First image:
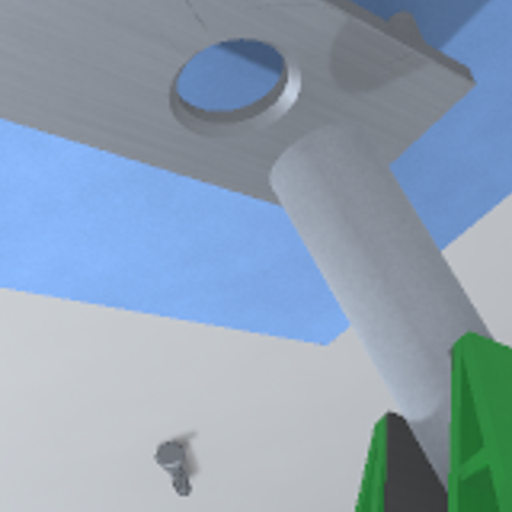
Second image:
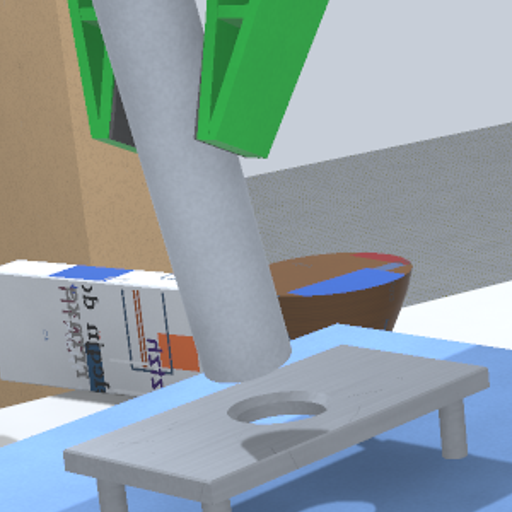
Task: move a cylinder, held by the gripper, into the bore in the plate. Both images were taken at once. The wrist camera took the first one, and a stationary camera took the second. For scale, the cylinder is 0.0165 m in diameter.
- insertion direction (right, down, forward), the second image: [0.08, 0.95, 0.30]
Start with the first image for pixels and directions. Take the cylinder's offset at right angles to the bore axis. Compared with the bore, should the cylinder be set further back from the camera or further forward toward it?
Further forward
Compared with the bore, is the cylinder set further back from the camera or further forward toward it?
Further back
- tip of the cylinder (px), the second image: (247, 360)
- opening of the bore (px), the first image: (236, 90)
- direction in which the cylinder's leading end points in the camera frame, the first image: [-0.49, -0.84, 0.22]
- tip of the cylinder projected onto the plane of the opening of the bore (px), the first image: (296, 99)
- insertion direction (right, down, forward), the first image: [-0.33, -0.86, 0.39]
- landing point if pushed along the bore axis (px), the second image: (254, 423)
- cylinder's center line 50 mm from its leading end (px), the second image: (174, 105)
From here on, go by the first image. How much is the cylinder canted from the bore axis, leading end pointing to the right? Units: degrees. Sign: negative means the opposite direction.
-9
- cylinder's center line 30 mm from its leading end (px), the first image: (417, 325)
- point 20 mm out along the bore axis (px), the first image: (272, 196)
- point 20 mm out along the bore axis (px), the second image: (269, 303)
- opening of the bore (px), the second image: (280, 407)
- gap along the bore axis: 12.1 mm
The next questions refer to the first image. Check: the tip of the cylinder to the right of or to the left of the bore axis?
right
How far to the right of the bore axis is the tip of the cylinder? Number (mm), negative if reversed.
8.1
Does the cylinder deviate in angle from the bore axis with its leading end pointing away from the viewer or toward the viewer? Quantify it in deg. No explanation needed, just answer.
toward, 10°
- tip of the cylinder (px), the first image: (319, 158)
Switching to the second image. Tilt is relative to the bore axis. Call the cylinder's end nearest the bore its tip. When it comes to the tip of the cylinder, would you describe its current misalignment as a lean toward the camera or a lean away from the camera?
Away
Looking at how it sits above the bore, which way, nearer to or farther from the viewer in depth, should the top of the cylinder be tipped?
Away from the viewer
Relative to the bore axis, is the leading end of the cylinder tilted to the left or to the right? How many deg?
right, 9°
